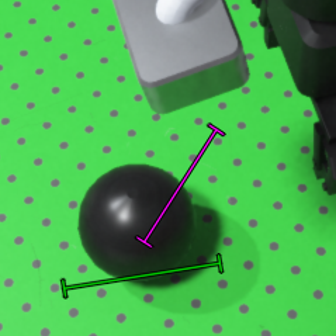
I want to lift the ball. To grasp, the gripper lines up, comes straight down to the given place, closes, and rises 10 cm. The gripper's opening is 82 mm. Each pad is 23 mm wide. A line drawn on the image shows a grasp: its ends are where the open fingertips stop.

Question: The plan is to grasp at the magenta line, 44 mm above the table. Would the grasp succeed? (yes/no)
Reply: no
